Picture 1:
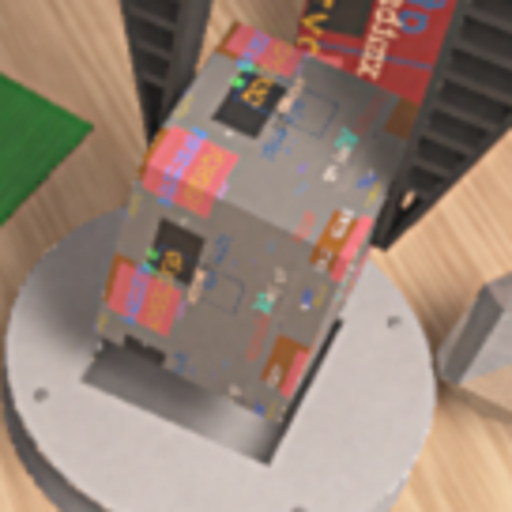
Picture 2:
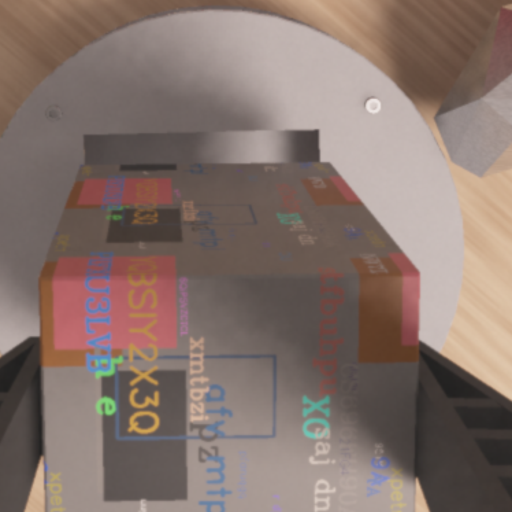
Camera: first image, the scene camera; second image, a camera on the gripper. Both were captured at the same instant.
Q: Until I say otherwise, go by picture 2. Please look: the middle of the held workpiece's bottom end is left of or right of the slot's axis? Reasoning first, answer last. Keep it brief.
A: Leading end at (205, 283), slot at (203, 247)
Gap along the axis ≈ 22.5 mm
Pushed straight in, it lands at (206, 252)
Its miss has a component of 2.4 px right
Scale that way ≈ 3.89 px/mm
Offset = 2.4 / 3.89 = 0.6 mm
Answer: Right
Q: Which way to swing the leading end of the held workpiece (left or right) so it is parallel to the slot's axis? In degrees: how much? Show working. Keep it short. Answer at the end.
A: Leading end at (205, 283)
50 mm back along its center line: (219, 380)
If it were straight, that would be at (204, 381)
The difference has a component of 14.7 px right
At about 5.54 px/mm, that's 14.7 / 5.54 = 2.7 mm
Its back end leans asin(2.7 / 50) = 3° that way, so its leading end points left
Answer: 3 deg right
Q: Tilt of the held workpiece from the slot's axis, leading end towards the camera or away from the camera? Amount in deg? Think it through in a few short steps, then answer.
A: If it were straight, the held workpiece would be seen about 20° from end-on
It's seen about 20° from end-on
Its back end leans 20 - 20 = 0°
Answer: 0 deg
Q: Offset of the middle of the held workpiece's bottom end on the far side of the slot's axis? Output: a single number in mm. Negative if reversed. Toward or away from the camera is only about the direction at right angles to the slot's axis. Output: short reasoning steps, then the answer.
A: Picture 2: leading end at (205, 283), slot at (203, 247)
Picture 1: leading end at (226, 308), slot at (213, 349)
Let g be the gap along the axis, d the offset away from picture 2's camera, and s the offset to the right in picture 2
s ≈ 0.6 mm
In picture 2 it looks 8.4 mm out along the axis: 0.31 g + 0.95 d = 8.4
In picture 1 it looks 12.3 mm out along the axis: 0.6 g - 0.77 d - 0.19 s = 12.3
Solving: g = 22.6 mm, d = 1.5 mm
Answer: 1.5
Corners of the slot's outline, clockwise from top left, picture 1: (162, 241), (345, 319), (268, 467), (78, 380)
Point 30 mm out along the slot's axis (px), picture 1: (230, 287)
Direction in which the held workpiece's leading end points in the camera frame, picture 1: [-0.09, 0.55, 0.83]
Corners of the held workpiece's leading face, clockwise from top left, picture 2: (80, 164), (329, 161), (327, 399), (85, 402)
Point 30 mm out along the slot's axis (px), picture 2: (203, 288)
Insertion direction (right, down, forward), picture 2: [0.05, -0.12, 0.99]
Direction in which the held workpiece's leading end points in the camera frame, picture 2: [0.00, -0.11, 0.99]
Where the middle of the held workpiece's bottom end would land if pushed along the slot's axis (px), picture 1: (213, 354)
